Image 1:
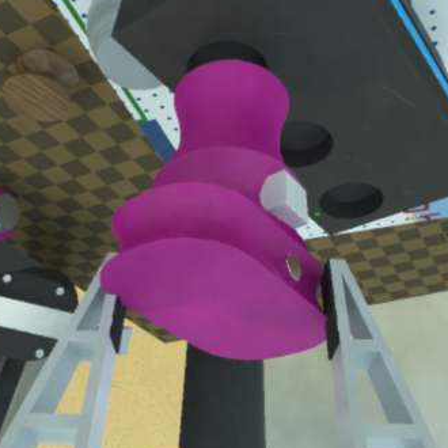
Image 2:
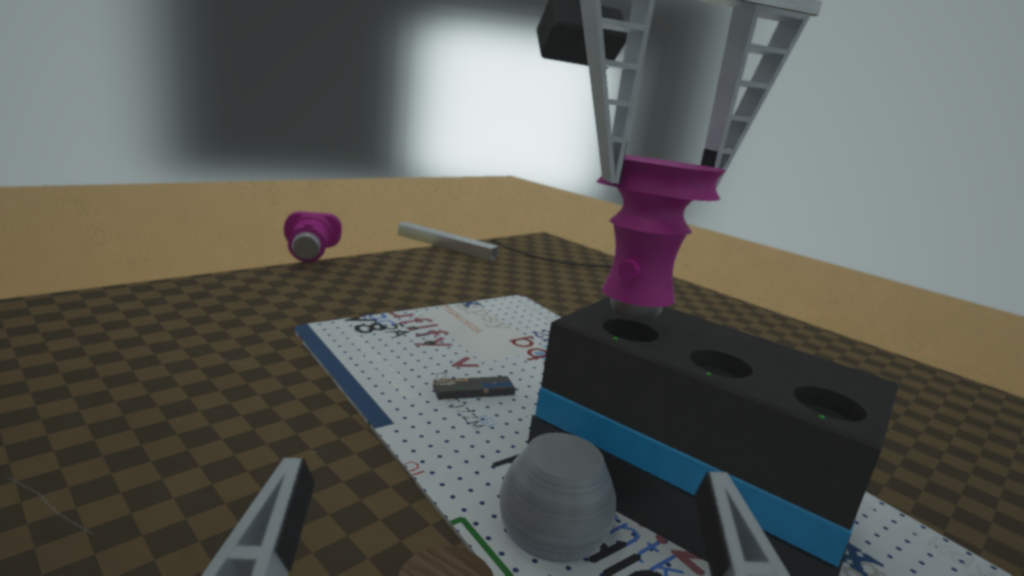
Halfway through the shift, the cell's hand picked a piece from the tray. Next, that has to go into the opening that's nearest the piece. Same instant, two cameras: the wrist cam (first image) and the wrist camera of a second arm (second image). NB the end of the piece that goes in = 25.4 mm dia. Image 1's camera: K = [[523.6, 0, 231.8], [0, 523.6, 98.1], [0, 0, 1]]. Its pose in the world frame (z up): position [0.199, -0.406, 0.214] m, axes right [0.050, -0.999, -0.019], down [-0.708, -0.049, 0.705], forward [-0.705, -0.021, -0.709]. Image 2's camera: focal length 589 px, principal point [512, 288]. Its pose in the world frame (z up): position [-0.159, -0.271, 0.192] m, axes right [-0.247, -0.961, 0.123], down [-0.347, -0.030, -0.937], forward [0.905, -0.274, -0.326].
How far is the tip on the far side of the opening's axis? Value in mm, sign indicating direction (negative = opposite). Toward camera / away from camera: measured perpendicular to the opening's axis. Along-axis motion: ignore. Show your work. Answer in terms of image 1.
Image 1: tip at [232, 86], opening at [227, 72]
Image 2: tip at [635, 311], opening at [630, 330]
Let g be the gap along the axis, d the offset away from image 1's camera, and s the offset to the right in image 1
s ≈ 1.7 mm
In image 1 it looks 4.2 mm out along the axis: 0.67 g + 0.74 d - 0.01 s = 4.2
In image 2 it looks 9.4 mm out along the axis: 0.93 g - 0.31 d + 0.18 s = 9.4
Solving: g = 9.0 mm, d = -2.4 mm
Answer: -2.4
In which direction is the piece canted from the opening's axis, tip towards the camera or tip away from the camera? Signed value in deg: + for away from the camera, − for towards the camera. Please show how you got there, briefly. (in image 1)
If it were straight, the piece would be seen about 43° from end-on
It's seen about 41° from end-on
Its tail end leans 43 - 41 = 2° towards the camera, so its tip points away from the camera
Answer: +2
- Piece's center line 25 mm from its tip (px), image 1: [229, 144]
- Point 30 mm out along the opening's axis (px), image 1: [224, 141]
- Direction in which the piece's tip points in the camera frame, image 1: [0.03, -0.68, 0.74]
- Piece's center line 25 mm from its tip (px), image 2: [643, 262]
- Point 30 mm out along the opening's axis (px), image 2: [642, 272]
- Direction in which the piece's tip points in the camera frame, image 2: [-0.10, 0.95, 0.30]
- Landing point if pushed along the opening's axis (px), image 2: [631, 328]
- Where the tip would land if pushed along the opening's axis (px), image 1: [232, 67]
